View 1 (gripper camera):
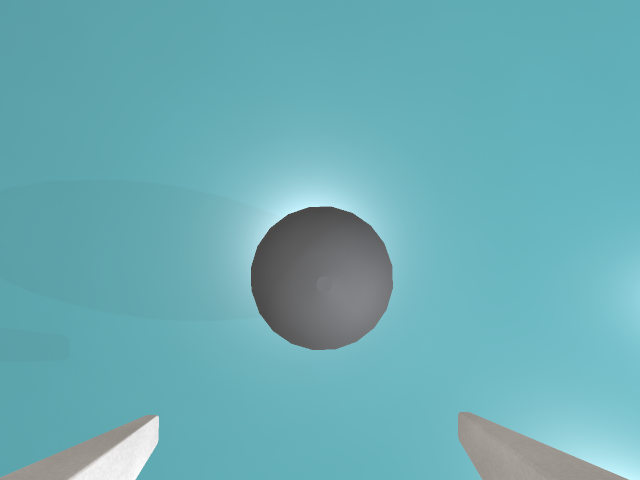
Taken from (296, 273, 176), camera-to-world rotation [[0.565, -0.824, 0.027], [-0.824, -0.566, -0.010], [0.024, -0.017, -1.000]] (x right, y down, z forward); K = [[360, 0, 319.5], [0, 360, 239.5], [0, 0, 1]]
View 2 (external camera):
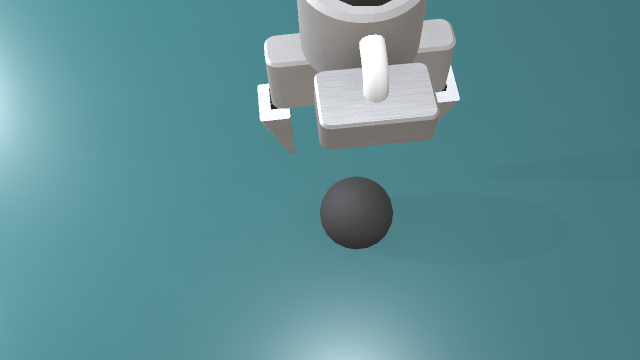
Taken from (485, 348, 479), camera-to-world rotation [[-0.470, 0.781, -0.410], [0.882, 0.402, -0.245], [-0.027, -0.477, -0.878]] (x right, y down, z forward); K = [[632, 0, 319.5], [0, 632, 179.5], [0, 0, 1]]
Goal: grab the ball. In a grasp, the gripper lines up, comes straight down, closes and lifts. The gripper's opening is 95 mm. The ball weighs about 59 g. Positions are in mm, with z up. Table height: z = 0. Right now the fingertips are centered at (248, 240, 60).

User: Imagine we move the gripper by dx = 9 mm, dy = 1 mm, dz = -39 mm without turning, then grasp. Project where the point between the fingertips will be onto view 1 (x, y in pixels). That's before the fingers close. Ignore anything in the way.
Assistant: (320, 363)

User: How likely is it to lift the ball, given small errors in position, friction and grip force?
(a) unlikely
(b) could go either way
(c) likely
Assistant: a

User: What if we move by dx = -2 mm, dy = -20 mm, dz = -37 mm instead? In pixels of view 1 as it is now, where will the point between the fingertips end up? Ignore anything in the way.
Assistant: (348, 412)

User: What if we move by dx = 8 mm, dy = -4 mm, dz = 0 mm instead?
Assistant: (334, 410)

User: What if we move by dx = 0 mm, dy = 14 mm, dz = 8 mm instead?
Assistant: (271, 414)

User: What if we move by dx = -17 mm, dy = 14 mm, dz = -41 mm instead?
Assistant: (260, 393)

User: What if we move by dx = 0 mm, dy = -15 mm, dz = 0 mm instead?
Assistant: (348, 452)

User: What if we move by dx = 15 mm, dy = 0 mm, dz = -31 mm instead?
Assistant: (331, 356)
